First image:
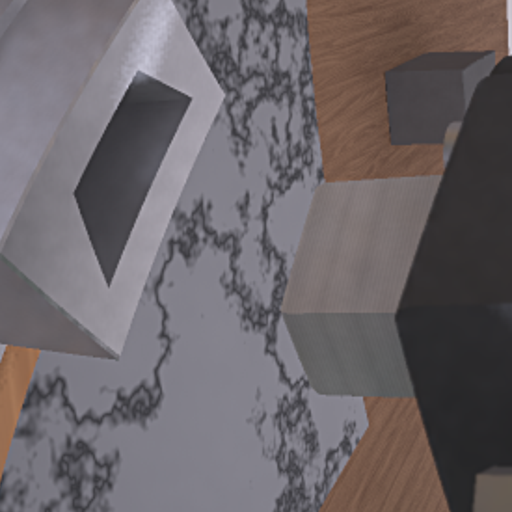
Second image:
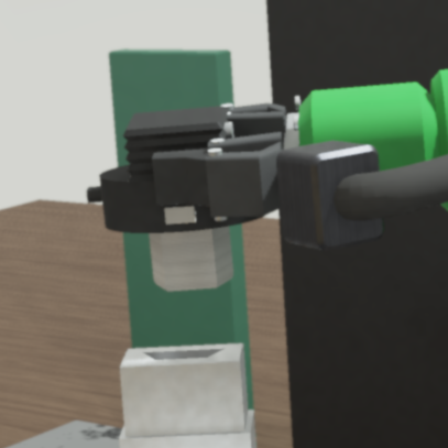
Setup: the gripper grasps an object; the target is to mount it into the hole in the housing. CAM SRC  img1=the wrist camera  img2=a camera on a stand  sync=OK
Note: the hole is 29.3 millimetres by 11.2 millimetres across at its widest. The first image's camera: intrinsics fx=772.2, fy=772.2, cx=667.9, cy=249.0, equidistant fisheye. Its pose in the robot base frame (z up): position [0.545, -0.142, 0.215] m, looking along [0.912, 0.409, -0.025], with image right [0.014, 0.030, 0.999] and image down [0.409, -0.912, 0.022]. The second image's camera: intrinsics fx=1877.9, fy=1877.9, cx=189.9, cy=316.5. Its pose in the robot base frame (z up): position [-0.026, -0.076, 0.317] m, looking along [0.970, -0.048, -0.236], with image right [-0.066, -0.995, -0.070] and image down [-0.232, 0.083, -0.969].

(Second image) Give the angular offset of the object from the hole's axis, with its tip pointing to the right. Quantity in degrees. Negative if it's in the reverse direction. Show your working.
Tip at (193, 285)
50 mm back along its center line: (178, 148)
If it were straight, that would be at (183, 146)
The difference has a component of 4.3 px to the left
At about 2.86 px/mm, that's 4.3 / 2.86 = 1.5 mm
Its tail end leans asin(1.5 / 50) = 2° that way, so its tip points to the right
Answer: 2

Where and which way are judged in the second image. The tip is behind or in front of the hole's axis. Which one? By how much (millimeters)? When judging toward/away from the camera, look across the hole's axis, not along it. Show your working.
The second image: tip at (193, 285), hole at (182, 354)
The first image: tip at (316, 269), hole at (129, 158)
Let g be the gap along the axis, d the offset away from the second image's camera, and s the offset to the right in the second image
s ≈ 5.5 mm
In the second image it looks 24.4 mm out along the axis: 0.97 g + 0.26 d = 24.4
In the first image it looks 14.4 mm across the axis (down is positive): 0.56 d + 0.83 s = 14.4
Solving: g = 20.4 mm, d = 17.6 mm
Answer: 17.6 mm behind

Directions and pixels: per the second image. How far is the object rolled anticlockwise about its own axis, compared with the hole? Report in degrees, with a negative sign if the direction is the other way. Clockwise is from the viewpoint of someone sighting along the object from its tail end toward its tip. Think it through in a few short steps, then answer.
Across its tip, its midline runs from (156, 287) to (229, 282)
Matched to the hole, that would run from (156, 287) to (229, 282)
So it's rolled about 0°
Answer: 0

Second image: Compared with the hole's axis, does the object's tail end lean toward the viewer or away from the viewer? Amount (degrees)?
4° toward
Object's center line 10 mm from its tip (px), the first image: (387, 266)
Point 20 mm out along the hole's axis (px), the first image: (262, 153)
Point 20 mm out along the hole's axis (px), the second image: (178, 299)
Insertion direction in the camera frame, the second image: [0.07, 0.97, 0.24]
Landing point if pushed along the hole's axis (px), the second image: (196, 341)
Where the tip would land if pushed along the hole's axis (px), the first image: (187, 264)
